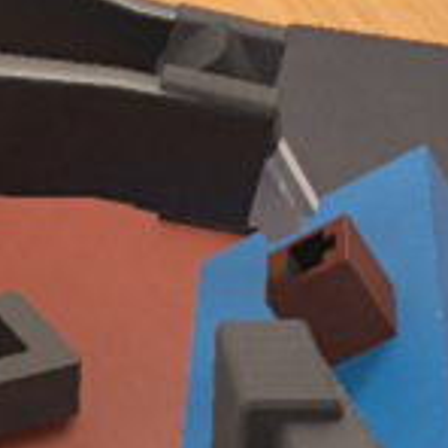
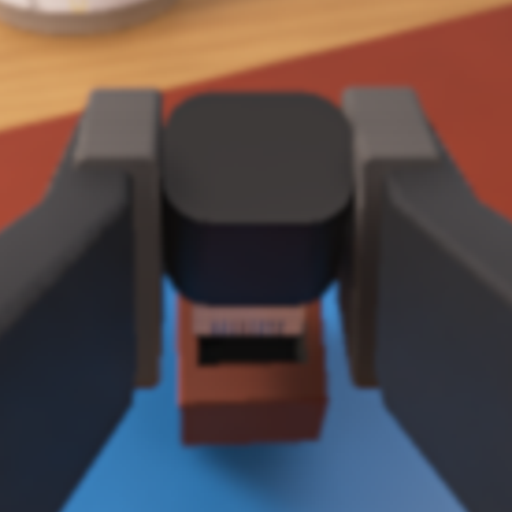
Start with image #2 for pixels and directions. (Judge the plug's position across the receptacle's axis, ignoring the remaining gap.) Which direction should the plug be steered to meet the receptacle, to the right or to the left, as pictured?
It should be steered to the right.

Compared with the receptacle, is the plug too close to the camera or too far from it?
Too far

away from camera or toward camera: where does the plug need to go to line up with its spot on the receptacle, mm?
toward camera, 1 mm

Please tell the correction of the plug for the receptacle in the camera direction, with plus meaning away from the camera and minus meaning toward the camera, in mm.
-1 mm

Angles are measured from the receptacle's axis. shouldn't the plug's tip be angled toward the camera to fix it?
no

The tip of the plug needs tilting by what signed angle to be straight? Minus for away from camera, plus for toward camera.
-3°
